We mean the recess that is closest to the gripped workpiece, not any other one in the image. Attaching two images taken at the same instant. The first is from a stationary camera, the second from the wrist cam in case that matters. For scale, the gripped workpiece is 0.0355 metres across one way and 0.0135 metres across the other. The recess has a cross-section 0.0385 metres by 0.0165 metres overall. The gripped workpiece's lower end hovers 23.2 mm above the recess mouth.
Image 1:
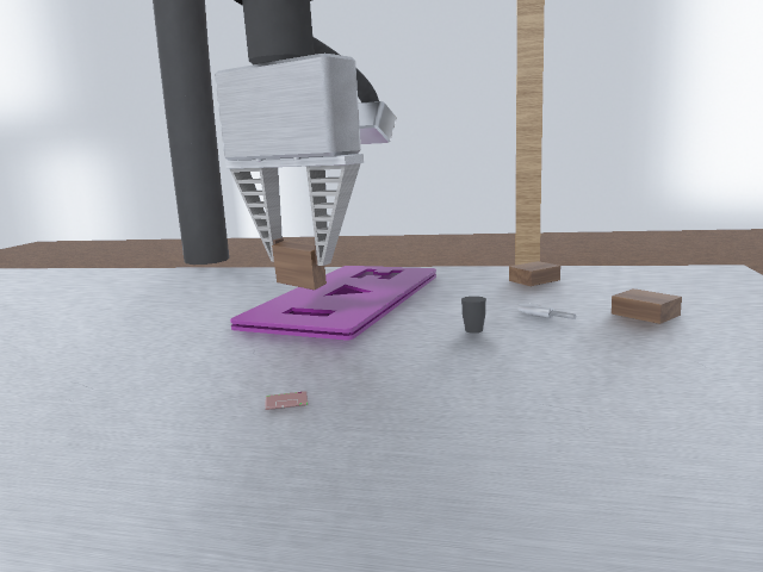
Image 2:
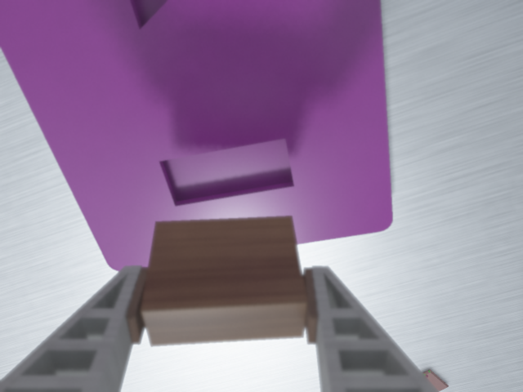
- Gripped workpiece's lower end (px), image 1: [301, 283]
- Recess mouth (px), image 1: [308, 311]
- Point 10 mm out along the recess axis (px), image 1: [307, 298]
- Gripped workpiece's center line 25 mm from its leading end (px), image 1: [297, 250]
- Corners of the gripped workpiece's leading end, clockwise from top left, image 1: [276, 282], [289, 276], [326, 284], [314, 290]
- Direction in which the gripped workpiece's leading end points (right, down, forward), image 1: [0.06, 0.92, 0.38]
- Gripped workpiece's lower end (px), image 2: [225, 236]
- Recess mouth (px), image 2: [227, 174]
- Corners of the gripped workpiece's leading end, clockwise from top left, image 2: [155, 220], [292, 214], [289, 250], [162, 256]
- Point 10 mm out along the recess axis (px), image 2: [225, 191]
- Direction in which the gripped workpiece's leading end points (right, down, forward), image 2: [-0.07, -0.63, 0.77]
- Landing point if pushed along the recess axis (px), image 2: [230, 191]
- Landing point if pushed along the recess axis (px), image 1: [304, 314]
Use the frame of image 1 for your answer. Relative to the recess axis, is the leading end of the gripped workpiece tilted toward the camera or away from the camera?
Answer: Away
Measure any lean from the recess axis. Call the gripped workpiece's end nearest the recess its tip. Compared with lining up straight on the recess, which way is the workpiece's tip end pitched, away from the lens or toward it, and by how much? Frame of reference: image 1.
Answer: Away from the lens, 8°
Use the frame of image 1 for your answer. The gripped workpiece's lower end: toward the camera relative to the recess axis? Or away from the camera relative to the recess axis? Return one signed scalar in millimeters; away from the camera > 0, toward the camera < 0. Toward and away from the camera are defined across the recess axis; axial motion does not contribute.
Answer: -5.2
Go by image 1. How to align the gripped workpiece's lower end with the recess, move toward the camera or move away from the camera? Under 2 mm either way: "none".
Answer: Away
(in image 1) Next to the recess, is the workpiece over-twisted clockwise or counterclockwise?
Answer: clockwise
